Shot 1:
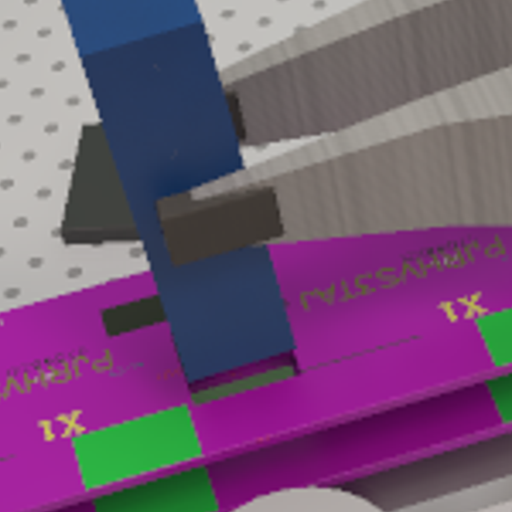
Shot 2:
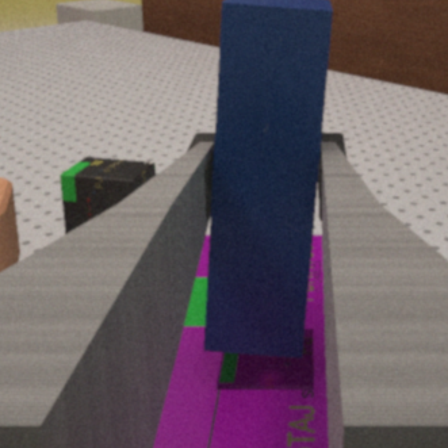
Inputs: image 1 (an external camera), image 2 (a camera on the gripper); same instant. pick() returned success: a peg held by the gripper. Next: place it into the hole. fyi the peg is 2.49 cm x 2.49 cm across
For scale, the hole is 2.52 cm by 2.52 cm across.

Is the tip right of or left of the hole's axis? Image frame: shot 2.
Left

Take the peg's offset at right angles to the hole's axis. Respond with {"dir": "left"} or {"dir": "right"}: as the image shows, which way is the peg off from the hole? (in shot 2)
{"dir": "left"}

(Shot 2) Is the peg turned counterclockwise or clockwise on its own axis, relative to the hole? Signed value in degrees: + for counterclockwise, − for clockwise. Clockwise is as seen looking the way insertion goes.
0

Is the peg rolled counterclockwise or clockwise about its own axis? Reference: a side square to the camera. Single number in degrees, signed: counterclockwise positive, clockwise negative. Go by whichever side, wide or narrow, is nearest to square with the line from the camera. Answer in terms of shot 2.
-2

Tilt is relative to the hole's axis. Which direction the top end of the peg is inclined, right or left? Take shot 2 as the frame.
It is inclined to the right.

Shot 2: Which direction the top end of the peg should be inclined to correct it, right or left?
It should be inclined to the left.

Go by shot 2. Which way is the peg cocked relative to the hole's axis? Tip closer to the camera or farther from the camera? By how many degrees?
Closer, 1°
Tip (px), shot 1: (230, 330)
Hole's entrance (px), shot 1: (235, 352)
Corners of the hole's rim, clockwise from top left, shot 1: (169, 331), (275, 300), (302, 374), (194, 406)
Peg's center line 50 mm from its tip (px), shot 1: (176, 156)
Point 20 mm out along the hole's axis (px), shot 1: (219, 291)
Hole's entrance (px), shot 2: (267, 357)
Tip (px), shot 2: (256, 325)
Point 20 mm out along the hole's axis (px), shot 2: (266, 292)
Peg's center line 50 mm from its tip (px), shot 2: (269, 149)
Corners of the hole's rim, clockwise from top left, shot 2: (227, 329), (313, 329), (313, 389), (215, 389)
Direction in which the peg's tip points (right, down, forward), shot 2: [-0.08, 0.97, 0.21]
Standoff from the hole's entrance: 10.0 mm
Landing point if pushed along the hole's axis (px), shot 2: (257, 357)
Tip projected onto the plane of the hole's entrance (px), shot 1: (238, 360)

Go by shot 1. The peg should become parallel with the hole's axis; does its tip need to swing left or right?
Left

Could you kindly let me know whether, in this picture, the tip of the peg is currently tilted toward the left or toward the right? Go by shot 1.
The tip is tilted toward the right.
